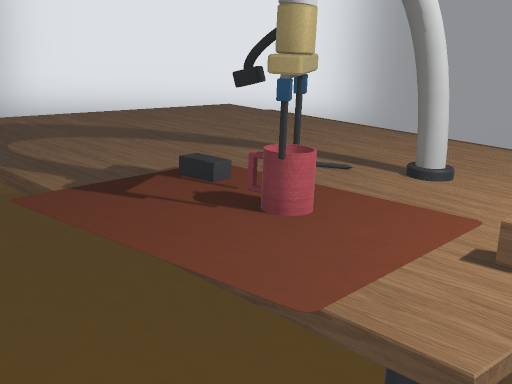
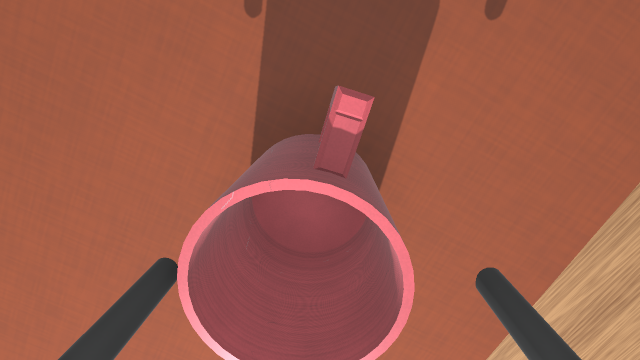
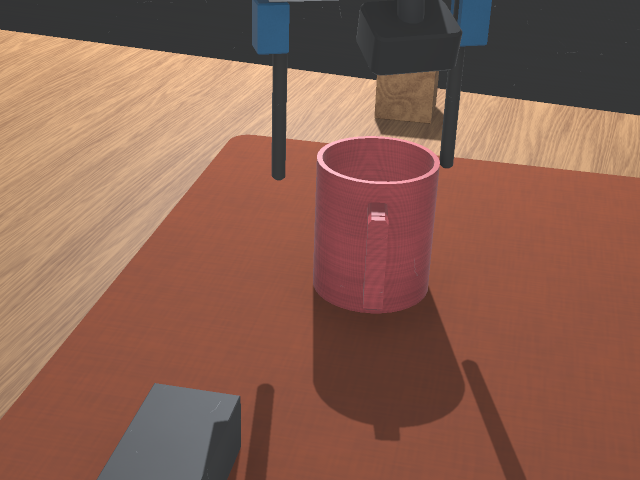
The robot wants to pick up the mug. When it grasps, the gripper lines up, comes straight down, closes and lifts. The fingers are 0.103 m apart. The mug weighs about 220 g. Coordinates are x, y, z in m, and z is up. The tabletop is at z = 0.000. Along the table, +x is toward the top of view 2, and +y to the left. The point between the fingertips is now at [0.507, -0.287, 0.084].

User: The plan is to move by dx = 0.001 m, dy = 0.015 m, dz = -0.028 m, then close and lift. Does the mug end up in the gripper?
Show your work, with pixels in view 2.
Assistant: Open fingertips: [177, 230] and [410, 236]
Their height above the table: 0.056 m
Way in: clear.
The fingers overlap it by 0.036 m from their tips.
Width at the pads: 0.077 m
Once gripped, the pads press on it head-on.
Weight: about 220 g
Center of mass: [309, 213], 0.003 m horizontally from the middle of where it's gripped
The pads can hold that.
Answer: Yes.

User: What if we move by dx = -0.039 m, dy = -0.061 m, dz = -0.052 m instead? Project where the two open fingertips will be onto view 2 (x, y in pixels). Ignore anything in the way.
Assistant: [343, 278] and [533, 284]

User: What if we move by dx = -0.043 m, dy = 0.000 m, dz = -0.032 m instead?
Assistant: [222, 308] and [431, 316]

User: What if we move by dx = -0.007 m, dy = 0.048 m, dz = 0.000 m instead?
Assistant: [54, 282] and [334, 291]

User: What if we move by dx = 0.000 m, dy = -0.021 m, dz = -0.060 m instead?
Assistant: [270, 206] and [462, 211]

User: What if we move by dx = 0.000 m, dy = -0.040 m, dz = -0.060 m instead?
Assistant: [305, 206] and [498, 211]

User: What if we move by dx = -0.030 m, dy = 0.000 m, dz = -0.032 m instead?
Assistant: [220, 285] and [433, 292]

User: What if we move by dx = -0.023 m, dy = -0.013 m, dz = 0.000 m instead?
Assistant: [223, 322] and [500, 332]
